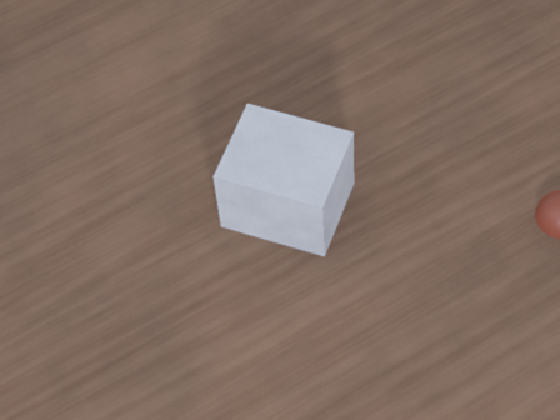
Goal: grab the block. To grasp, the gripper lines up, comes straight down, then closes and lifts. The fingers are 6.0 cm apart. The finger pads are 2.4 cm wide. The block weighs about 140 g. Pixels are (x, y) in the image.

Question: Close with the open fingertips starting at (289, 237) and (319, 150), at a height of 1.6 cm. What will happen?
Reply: It's held firmly, and lifts cleanly.
